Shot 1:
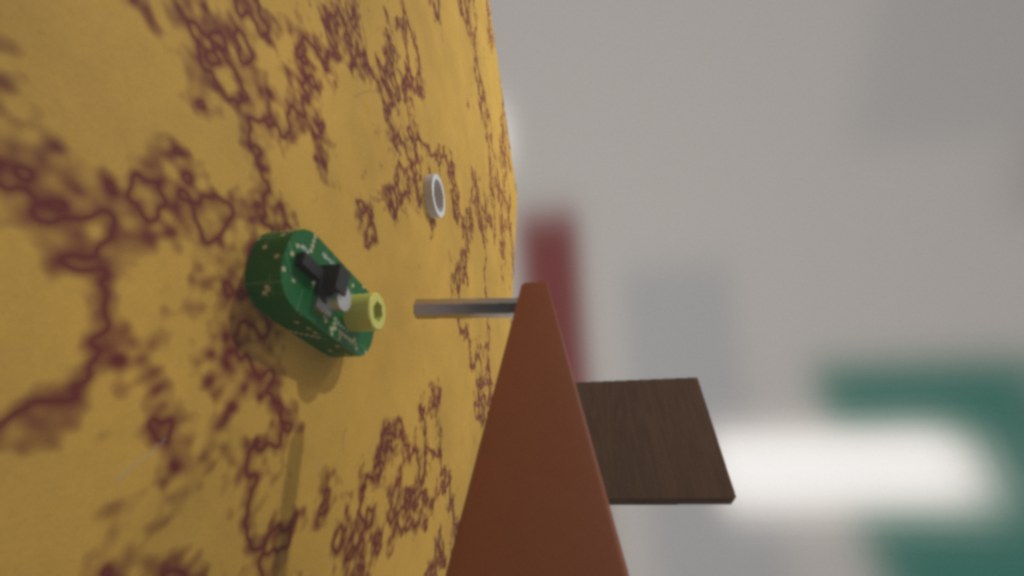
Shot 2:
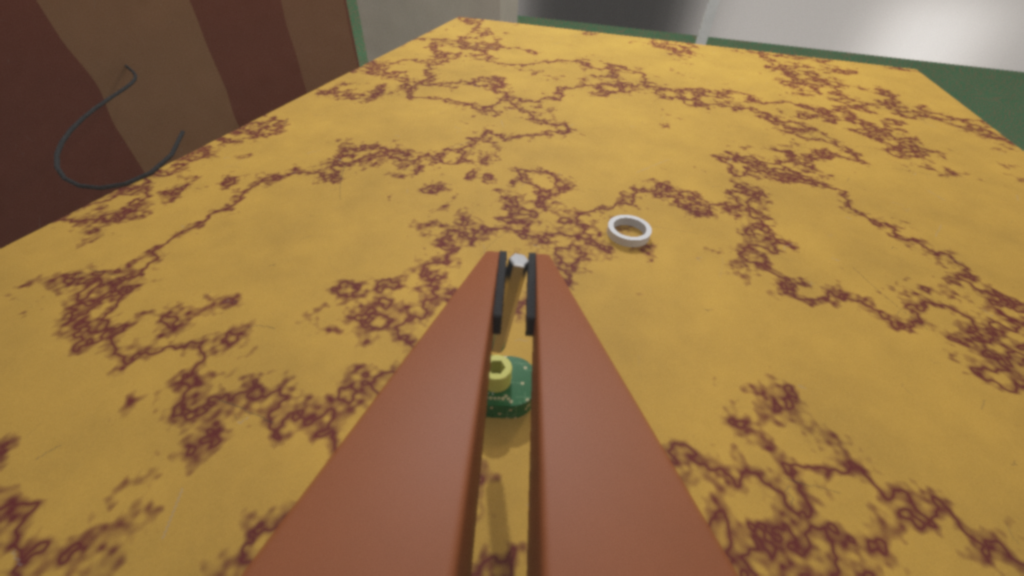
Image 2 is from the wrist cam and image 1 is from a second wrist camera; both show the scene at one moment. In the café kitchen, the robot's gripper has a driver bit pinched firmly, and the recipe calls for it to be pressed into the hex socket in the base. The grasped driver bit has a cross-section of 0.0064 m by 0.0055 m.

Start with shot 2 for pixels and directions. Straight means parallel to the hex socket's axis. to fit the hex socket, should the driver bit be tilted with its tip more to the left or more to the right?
right
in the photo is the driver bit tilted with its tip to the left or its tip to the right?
left
